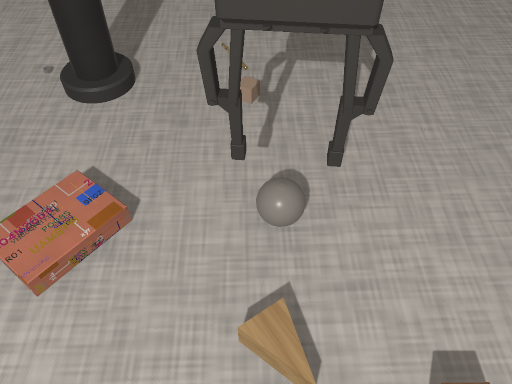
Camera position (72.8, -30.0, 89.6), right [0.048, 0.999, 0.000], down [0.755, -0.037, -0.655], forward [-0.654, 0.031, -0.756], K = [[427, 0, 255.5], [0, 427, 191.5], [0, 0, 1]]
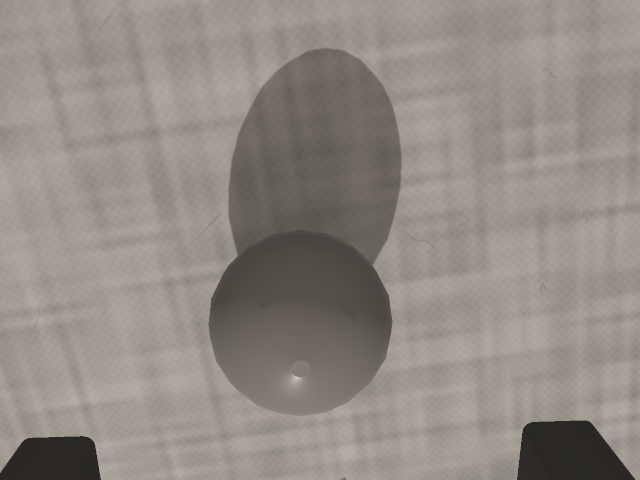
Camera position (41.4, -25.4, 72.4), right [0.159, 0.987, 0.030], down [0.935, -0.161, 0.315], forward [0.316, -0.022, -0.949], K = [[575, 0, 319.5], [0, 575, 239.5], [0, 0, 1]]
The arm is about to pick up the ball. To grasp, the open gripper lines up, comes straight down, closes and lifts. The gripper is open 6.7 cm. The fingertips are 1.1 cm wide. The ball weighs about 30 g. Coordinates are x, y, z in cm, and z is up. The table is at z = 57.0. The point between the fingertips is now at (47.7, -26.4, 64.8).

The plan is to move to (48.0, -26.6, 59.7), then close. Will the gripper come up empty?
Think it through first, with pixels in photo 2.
Open fingertips: (165, 339) and (436, 331)
Their height above the table: 2.7 cm
Way in: clear.
The fingers overlap it by 1.9 cm from their tips.
Width at the pads: 4.4 cm
Once gripped, the pads press on it about 10° from head-on.
Weight: about 30 g
Center of mass: (300, 320), 0.2 cm horizontally from the middle of where it's gripped
The pads can hold that.
Answer: No
